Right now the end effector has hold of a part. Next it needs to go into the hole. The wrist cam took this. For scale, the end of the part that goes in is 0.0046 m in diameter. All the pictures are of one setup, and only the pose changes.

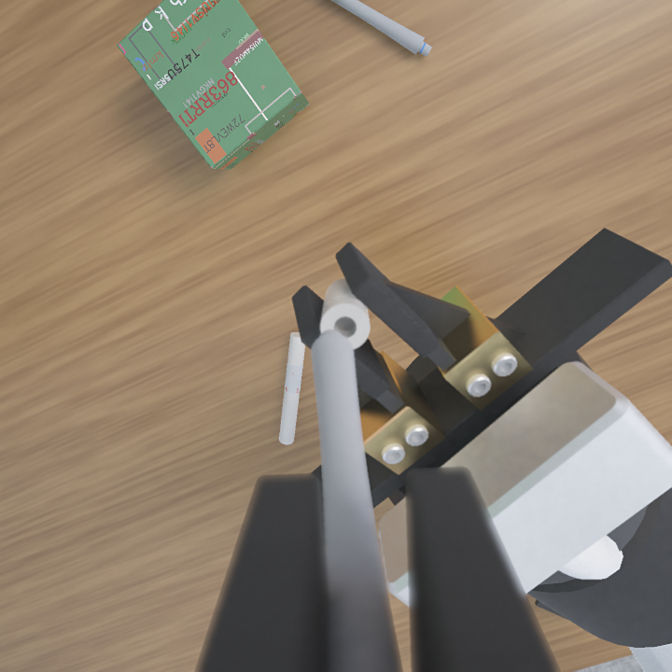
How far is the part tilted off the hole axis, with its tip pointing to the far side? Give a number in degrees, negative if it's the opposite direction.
-8

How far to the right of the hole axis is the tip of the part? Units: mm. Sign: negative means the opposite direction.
-2.8

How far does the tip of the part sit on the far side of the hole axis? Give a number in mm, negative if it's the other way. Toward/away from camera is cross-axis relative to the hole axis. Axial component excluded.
-1.1

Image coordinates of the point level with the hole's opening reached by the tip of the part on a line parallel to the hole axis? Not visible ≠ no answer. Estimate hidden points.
(332, 322)

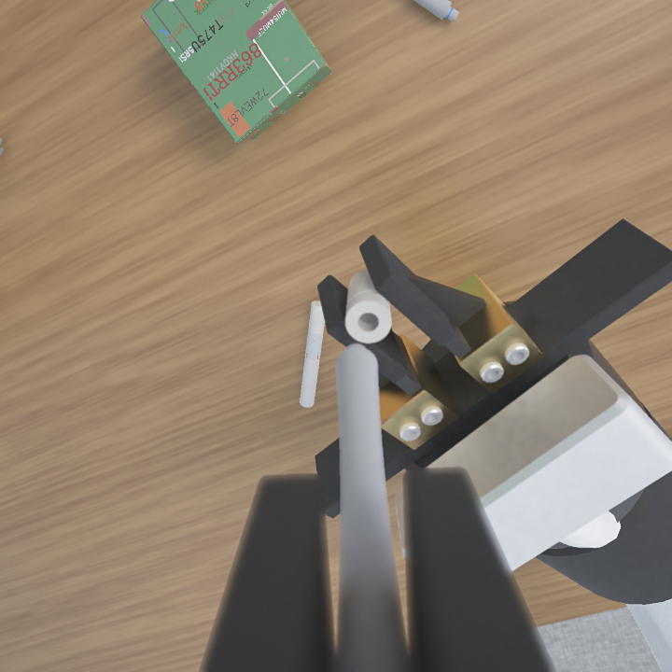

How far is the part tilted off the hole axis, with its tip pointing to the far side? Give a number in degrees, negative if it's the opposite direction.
1

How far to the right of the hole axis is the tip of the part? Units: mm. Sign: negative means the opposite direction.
-2.6

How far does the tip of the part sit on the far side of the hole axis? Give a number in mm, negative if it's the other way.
-1.4

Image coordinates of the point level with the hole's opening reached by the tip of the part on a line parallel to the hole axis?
(357, 316)

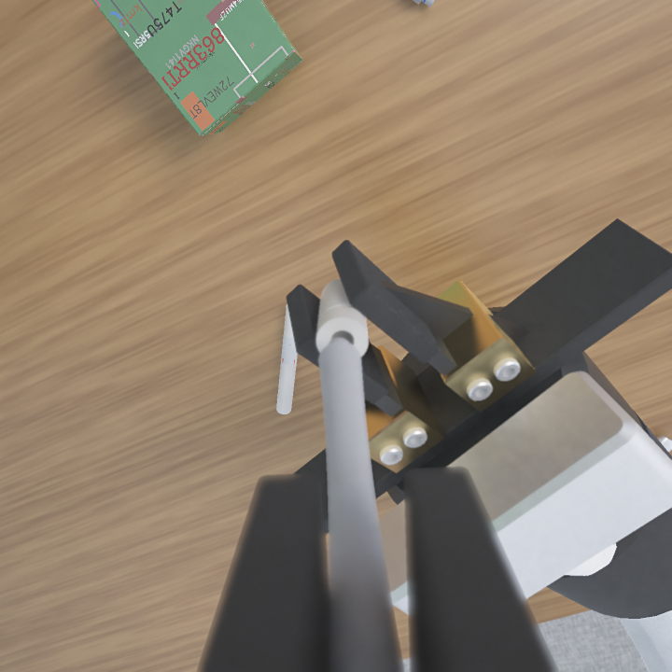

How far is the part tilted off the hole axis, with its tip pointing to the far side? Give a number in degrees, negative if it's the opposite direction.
0

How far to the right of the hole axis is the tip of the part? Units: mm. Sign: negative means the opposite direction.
-0.7

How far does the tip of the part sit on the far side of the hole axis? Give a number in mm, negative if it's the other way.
-0.9

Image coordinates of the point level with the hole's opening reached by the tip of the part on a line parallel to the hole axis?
(338, 337)

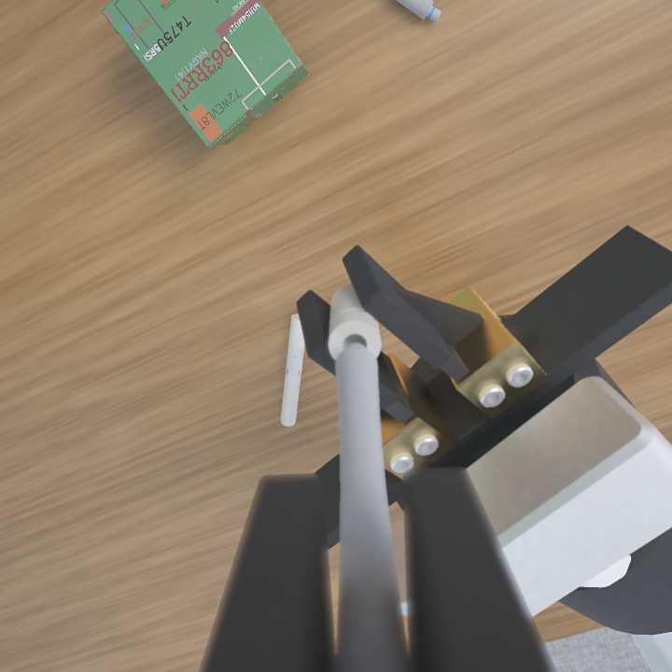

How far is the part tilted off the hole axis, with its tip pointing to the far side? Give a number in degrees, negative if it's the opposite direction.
0

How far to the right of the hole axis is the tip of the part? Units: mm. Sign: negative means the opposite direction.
0.0

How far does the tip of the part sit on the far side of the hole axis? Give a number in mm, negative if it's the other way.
0.0

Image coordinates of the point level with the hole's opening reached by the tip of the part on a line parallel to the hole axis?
(355, 345)

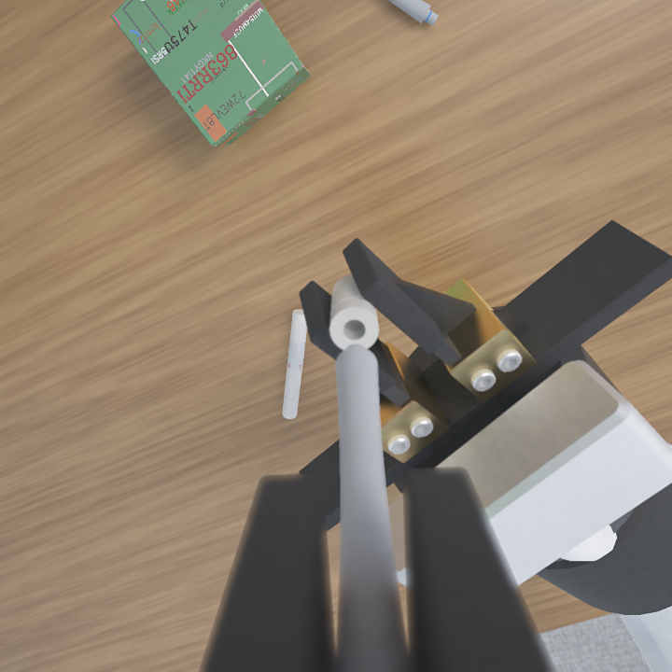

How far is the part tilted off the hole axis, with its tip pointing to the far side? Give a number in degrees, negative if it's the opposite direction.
0

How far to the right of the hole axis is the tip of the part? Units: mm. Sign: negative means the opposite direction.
0.0

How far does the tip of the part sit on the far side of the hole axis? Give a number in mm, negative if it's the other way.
0.0

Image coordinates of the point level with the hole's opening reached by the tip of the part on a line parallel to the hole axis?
(354, 329)
